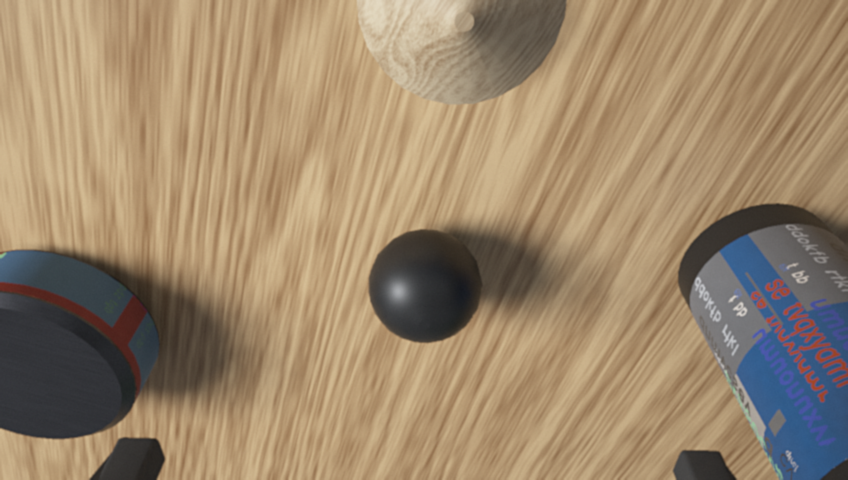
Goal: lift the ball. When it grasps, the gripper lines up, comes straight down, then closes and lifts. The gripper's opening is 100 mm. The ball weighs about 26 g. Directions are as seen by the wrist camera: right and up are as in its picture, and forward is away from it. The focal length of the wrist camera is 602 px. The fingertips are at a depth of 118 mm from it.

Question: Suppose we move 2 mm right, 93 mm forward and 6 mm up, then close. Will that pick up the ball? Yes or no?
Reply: No
